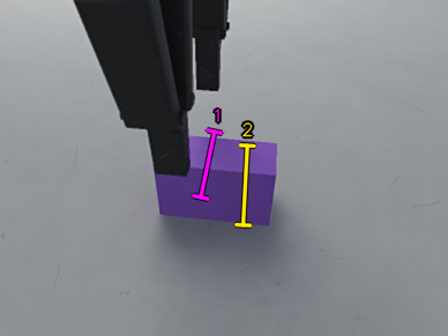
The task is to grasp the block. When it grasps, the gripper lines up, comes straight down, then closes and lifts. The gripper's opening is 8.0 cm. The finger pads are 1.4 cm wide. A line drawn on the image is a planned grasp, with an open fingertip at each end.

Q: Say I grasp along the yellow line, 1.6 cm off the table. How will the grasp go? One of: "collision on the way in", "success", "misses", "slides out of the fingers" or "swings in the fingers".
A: success
